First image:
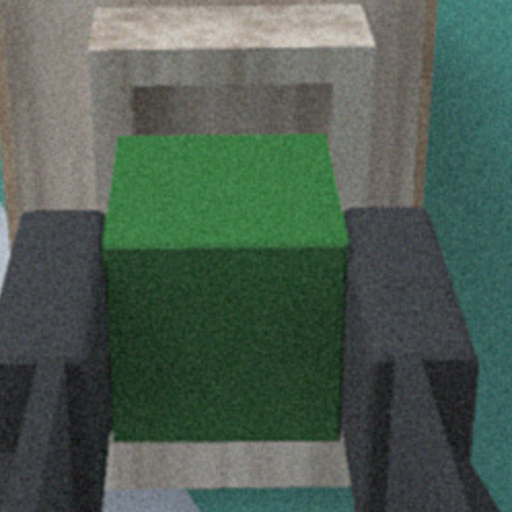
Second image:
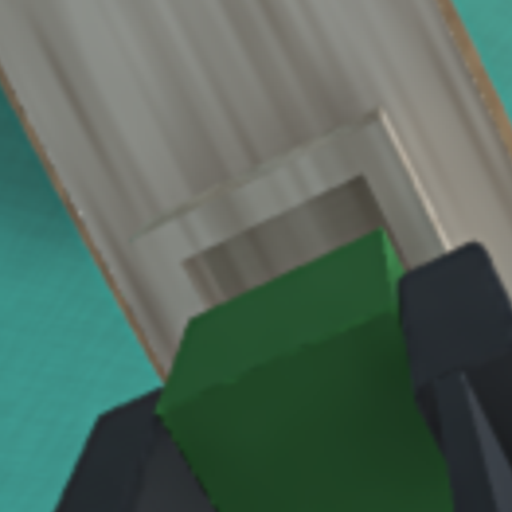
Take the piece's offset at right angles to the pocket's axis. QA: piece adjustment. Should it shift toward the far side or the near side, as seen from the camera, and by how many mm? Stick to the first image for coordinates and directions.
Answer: Far side, 3 mm

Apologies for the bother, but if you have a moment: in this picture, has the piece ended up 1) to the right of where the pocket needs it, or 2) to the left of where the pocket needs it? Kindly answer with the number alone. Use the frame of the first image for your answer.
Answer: 2

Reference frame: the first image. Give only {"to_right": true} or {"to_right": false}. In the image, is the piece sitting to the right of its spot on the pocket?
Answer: {"to_right": false}

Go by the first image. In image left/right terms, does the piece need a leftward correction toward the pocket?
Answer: No

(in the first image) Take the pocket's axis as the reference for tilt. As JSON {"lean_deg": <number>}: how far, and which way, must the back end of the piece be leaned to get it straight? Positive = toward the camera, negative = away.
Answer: {"lean_deg": -3}

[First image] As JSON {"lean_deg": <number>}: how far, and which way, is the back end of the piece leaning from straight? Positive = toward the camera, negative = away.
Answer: {"lean_deg": 3}
